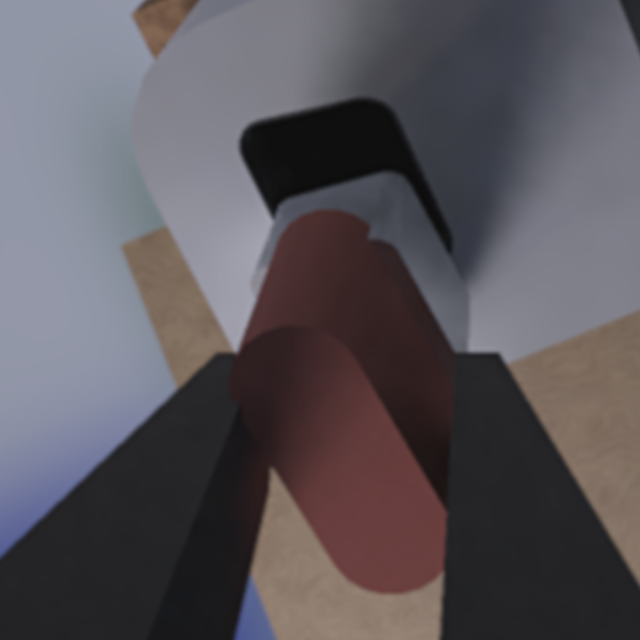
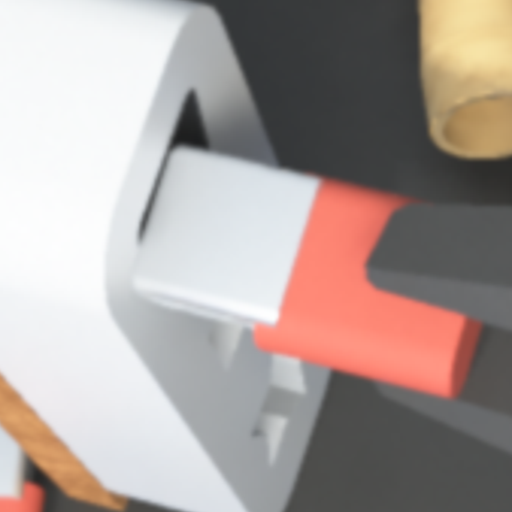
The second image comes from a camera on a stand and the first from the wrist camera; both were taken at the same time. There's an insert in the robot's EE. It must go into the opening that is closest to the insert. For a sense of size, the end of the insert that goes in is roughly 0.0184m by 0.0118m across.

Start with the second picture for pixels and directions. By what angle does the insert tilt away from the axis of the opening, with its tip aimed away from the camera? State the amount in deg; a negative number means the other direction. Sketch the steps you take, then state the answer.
If it were straight, the insert would be seen about 70° from end-on
It's seen about 68° from end-on
Its rear end leans 70 - 68 = 2° toward the camera, so its tip points away from the camera
Answer: 2
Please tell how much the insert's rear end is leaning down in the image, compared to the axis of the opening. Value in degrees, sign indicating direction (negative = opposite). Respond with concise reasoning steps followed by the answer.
Tip at (165, 231)
20 mm back along its center line: (324, 271)
If it were straight, that would be at (325, 274)
The difference has a component of 2.8 px up in the image
At about 8.61 px/mm, that's 2.8 / 8.61 = 0.3 mm
Its rear end leans asin(0.3 / 20) = 1° that way, so its tip points down in the image
Answer: -1
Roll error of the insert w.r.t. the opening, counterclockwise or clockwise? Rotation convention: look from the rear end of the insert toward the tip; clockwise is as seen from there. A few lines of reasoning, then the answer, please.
Across its tip, its midline runs from (143, 298) to (186, 165)
Matched to the opening, that would run from (141, 296) to (187, 167)
So it's rolled about 4° counterclockwise
Answer: counterclockwise
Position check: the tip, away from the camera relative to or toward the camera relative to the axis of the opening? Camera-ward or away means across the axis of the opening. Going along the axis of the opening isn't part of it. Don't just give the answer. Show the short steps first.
The second picture: tip at (165, 231), opening at (177, 186)
The first picture: tip at (380, 263), opening at (352, 205)
Let g be the gap along the axis, d the offset away from the second picture's camera, and s the offset downward in the second picture
s ≈ 5.5 mm
In the second picture it looks -0.3 mm out along the axis: 0.94 g + 0.34 d = -0.3
In the first picture it looks 4.7 mm out along the axis: 0.3 g - 0.77 d + 0.57 s = 4.7
Solving: g = 0.4 mm, d = -1.9 mm
Answer: toward
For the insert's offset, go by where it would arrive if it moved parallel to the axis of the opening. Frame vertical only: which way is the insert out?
Toward the bottom
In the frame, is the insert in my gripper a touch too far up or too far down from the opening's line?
down
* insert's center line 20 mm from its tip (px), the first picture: (364, 352)
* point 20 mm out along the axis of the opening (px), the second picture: (337, 228)
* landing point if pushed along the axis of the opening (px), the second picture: (161, 230)
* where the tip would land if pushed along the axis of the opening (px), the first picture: (381, 261)
